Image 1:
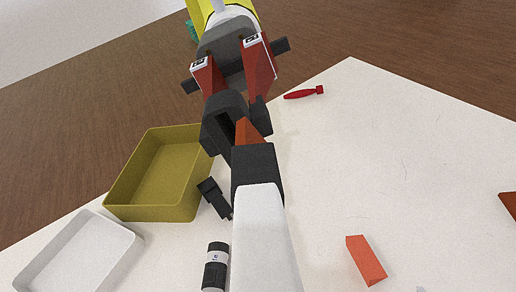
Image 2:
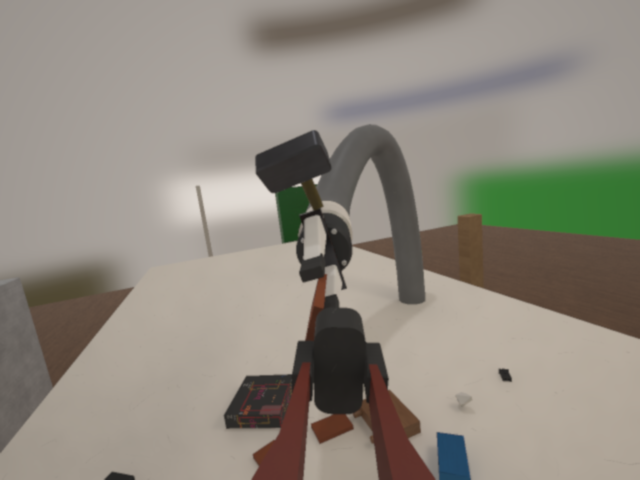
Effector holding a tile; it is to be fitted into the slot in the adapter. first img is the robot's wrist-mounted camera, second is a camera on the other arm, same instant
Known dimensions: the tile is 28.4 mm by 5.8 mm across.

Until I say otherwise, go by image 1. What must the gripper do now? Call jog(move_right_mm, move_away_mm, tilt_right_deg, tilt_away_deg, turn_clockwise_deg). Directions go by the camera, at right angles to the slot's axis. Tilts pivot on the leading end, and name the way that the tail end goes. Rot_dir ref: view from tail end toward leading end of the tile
jog(-13.4, 4.2, 3, 1, 12)
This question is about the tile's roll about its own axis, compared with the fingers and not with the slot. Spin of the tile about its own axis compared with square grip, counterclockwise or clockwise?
counterclockwise
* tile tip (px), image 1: (256, 137)
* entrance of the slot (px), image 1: (232, 134)
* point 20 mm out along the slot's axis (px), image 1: (232, 156)
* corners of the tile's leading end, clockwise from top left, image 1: (236, 121), (245, 115), (274, 151), (266, 156)
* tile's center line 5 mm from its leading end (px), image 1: (256, 142)
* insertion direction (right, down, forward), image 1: [-0.08, -0.61, 0.79]
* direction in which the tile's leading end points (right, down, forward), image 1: [-0.04, -0.59, 0.81]
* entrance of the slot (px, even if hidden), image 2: (337, 337)
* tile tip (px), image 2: (313, 327)
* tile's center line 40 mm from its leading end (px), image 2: (318, 294)
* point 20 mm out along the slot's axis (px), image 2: (337, 317)
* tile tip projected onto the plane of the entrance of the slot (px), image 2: (312, 338)
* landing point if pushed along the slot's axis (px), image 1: (255, 127)
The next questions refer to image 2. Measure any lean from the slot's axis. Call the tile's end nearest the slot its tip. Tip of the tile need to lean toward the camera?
Yes
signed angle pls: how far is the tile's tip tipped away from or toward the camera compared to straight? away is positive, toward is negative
+2°
